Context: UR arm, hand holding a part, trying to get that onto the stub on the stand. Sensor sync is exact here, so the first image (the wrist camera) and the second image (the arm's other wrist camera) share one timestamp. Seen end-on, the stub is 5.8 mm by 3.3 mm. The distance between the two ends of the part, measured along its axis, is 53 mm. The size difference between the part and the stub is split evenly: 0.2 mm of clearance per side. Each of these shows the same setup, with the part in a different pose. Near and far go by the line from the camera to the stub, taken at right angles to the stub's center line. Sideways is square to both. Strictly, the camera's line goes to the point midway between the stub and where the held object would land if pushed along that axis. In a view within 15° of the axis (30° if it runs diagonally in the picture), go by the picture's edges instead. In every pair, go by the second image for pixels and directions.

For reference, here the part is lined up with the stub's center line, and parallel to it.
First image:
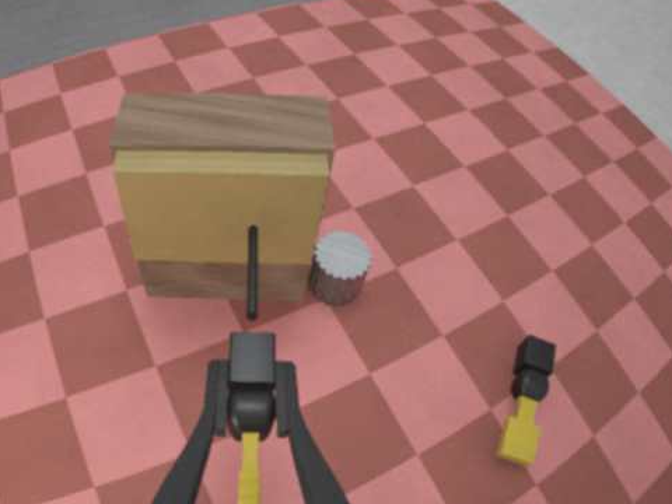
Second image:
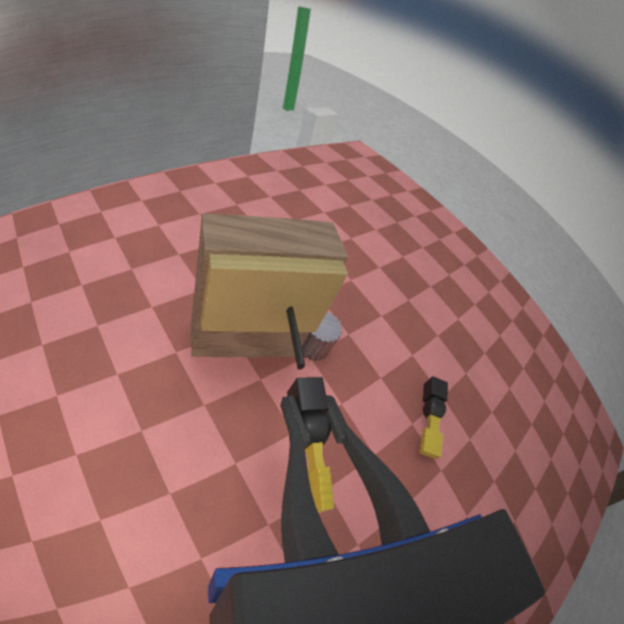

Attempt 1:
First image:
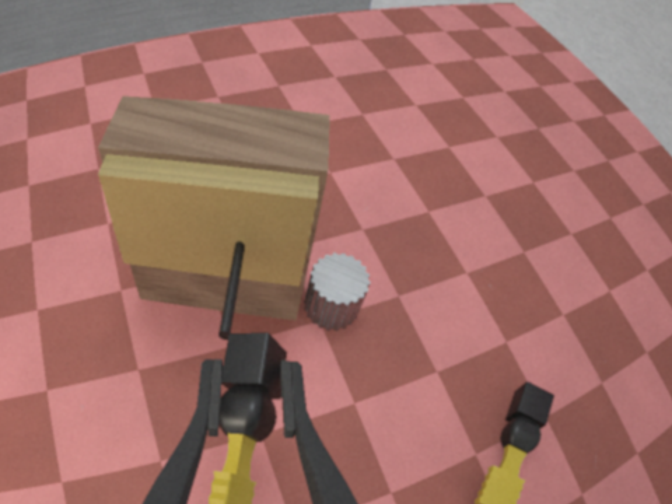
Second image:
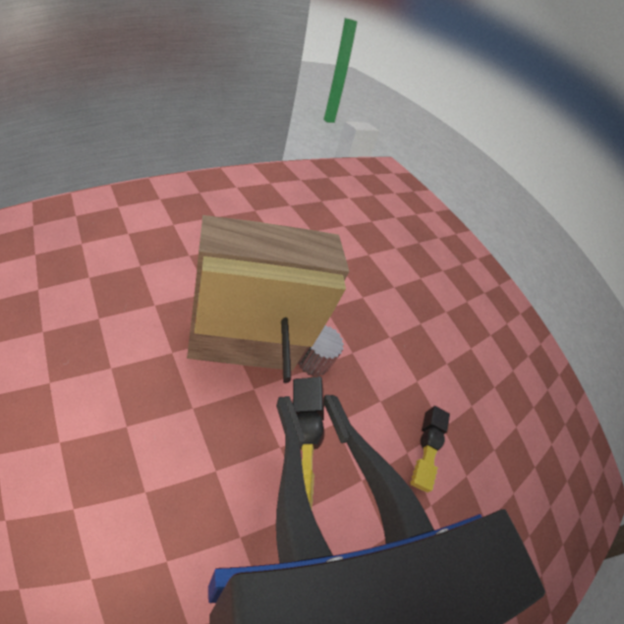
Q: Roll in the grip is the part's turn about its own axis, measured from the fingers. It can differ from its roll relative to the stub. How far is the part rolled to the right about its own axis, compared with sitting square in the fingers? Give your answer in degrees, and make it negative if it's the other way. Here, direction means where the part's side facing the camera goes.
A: -26
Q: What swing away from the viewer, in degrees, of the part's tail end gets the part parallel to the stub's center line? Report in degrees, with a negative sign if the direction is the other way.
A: -3
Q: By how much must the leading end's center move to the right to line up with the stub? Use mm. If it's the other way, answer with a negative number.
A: -9.1
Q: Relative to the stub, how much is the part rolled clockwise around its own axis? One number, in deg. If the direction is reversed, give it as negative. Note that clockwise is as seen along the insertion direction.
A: -25
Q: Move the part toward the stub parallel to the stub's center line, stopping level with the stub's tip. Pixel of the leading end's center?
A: (308, 382)
